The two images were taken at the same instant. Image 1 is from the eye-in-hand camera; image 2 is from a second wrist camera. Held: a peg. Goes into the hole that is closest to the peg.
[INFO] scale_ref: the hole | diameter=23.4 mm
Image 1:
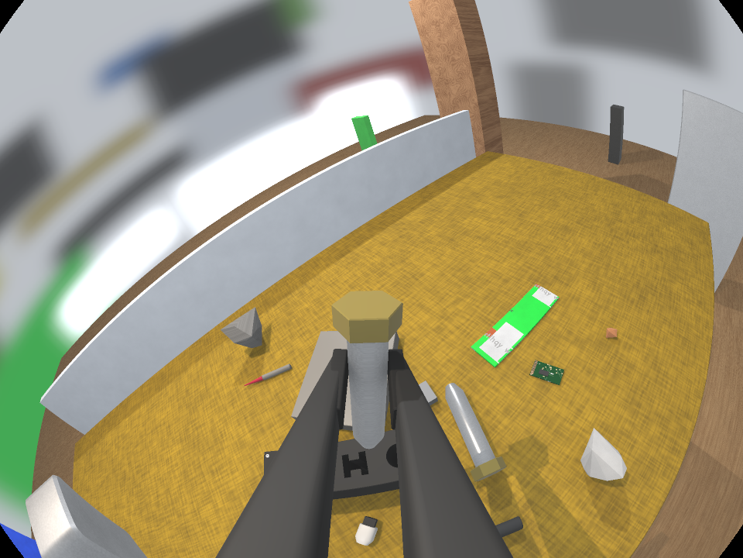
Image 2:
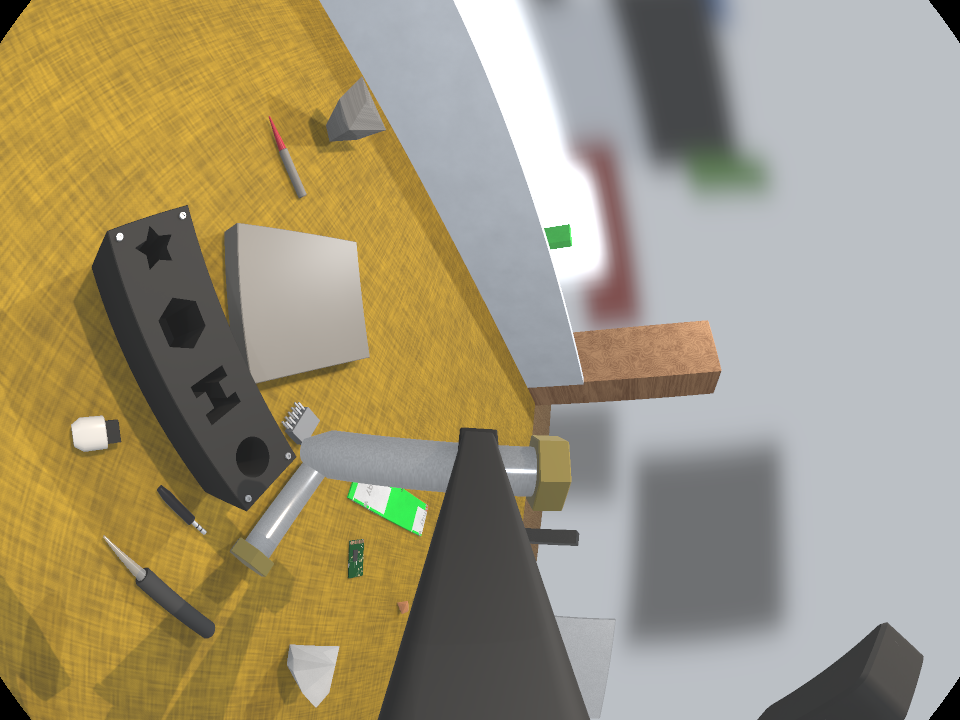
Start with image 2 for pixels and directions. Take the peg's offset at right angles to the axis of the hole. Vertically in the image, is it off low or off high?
High
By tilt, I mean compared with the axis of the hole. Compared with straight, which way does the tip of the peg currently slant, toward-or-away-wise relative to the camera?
Toward the camera
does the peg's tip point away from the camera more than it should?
no
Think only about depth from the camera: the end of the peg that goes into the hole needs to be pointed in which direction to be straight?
Away from the camera
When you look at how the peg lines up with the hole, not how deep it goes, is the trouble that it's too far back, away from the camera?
No
